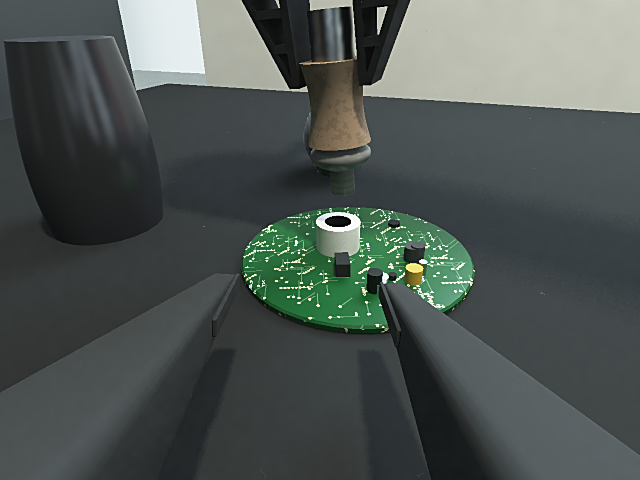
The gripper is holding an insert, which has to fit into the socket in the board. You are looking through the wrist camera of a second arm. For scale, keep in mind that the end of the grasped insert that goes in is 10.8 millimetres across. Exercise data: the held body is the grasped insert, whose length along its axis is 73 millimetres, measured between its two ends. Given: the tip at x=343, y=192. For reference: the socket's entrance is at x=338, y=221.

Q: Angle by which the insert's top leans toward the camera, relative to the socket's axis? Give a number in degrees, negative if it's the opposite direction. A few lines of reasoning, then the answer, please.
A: If it were straight, the insert would be seen about 68° from end-on
It's seen about 70° from end-on
Its top leans 70 - 68 = 2° away from the camera, so its tip points toward the camera
Answer: -2

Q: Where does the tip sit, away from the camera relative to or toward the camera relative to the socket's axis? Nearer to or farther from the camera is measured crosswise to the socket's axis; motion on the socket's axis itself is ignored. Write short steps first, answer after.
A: Tip at x=343, y=192, socket at x=338, y=221
Gap along the axis ≈ 12.3 mm
Pushed straight in, it lands at x=342, y=216
Its miss has a component of 4.8 px away from the camera
Scale that way ≈ 0.95 px/mm
Offset = 4.8 / 0.95 = 5.1 mm
Answer: away

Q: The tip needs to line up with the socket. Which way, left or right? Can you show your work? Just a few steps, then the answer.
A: Tip at x=343, y=192, socket at x=338, y=221
Gap along the axis ≈ 12.3 mm
Pushed straight in, it lands at x=342, y=216
Its miss has a component of 4.6 px right
Scale that way ≈ 2.18 px/mm
Offset = 4.6 / 2.18 = 2.1 mm
Answer: left

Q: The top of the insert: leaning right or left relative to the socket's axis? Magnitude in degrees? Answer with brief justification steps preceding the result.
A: Tip at x=343, y=192
50 mm back along its center line: x=334, y=74
If it were straight, that would be at x=345, y=73
The difference has a component of 11.1 px left
At about 2.53 px/mm, that's 11.1 / 2.53 = 4.4 mm
Its top leans asin(4.4 / 50) = 5° that way, so its tip points right
Answer: left, 5°

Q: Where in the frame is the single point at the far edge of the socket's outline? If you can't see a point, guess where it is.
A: x=338, y=215

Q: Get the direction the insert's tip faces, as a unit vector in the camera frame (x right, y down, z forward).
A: [0.10, 0.89, 0.45]

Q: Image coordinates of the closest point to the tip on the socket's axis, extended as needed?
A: x=338, y=196
